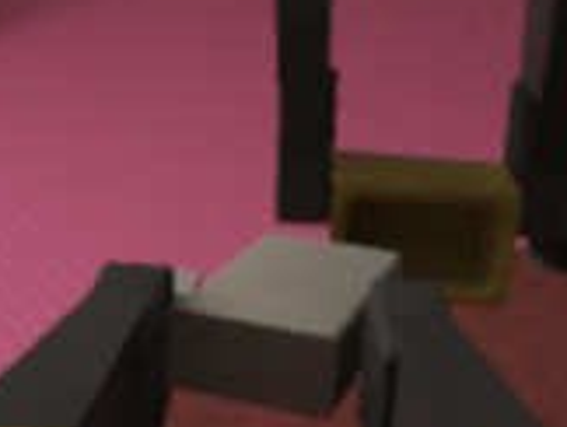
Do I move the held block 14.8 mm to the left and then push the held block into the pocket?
Not yet. That move goes the wrong way. Tilt the held block's rear end 14.7° to the right and 2.9° further from the camera, pivoting on its tip. Shift the held block 14.8 mm to the right. Then slide it straight in.
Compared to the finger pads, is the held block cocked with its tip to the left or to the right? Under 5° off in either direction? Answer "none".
right
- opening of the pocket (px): (421, 245)
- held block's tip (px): (331, 276)
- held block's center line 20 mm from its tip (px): (290, 319)
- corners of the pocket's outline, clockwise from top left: (349, 199), (502, 211), (492, 291), (342, 279)
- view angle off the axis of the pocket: 18.6°
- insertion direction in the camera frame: [0.04, -0.27, 0.96]
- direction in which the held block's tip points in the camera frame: [0.29, -0.23, 0.93]
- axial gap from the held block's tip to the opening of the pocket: 13.5 mm
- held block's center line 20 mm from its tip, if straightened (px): (327, 325)
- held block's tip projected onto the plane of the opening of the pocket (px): (333, 248)
